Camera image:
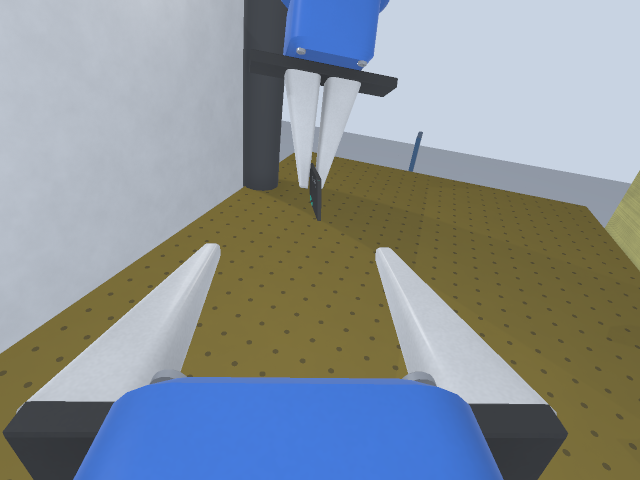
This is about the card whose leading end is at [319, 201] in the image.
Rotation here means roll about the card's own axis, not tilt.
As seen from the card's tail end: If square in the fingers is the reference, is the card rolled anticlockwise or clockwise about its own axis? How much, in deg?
clockwise, 10°

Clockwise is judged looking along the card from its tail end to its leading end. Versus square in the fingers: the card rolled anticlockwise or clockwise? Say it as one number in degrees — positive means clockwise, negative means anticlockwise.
10

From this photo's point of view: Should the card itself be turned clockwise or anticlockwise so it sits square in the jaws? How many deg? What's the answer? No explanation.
clockwise, 10°
